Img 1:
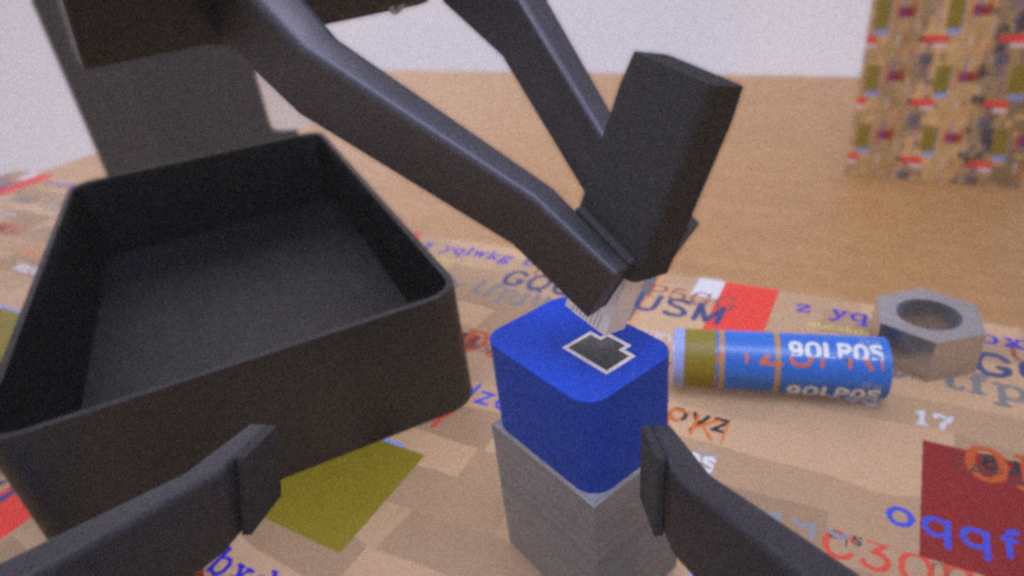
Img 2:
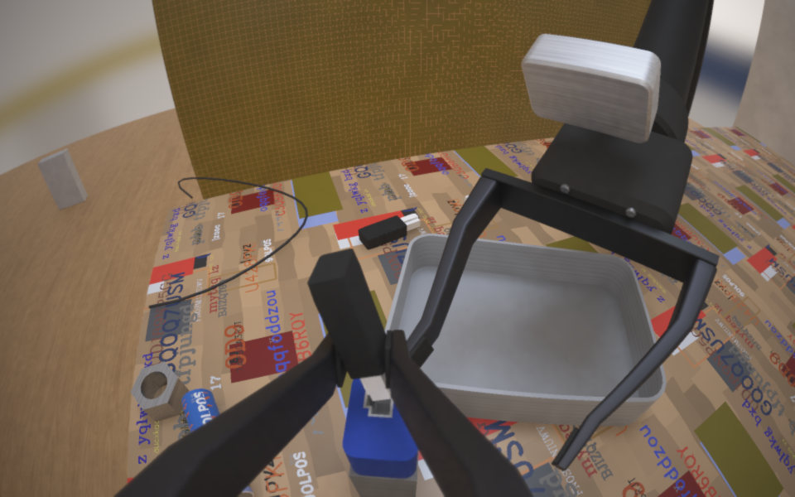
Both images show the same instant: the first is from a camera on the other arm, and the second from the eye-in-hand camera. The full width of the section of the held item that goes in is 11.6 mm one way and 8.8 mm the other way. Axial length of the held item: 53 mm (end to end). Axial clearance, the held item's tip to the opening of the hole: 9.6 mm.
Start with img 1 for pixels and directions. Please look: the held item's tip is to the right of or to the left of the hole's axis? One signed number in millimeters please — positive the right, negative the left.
0
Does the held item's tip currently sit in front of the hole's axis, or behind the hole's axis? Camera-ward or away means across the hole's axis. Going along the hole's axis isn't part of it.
In front
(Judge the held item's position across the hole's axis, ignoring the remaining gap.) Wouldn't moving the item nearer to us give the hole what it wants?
No
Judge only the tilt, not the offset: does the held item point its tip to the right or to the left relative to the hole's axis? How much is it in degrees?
Left, 20°
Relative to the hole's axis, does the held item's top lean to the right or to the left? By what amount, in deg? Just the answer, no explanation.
Right, 20°
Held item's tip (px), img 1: [594, 317]
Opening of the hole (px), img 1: [598, 351]
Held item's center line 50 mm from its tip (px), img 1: [682, 83]
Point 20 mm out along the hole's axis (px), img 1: [594, 272]
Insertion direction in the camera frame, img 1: [0.10, 0.86, 0.49]
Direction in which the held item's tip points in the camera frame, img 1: [-0.25, 0.84, 0.49]
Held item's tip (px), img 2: [383, 388]
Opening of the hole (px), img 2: [381, 400]
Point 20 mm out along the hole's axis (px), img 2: [378, 374]
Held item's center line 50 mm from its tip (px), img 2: [334, 272]
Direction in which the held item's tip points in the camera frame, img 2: [0.26, 0.87, 0.43]
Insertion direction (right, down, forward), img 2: [0.02, 0.76, 0.65]
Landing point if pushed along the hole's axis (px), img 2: [384, 399]
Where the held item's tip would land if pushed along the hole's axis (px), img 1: [596, 354]
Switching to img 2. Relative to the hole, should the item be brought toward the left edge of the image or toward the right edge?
It should be brought toward the left edge.
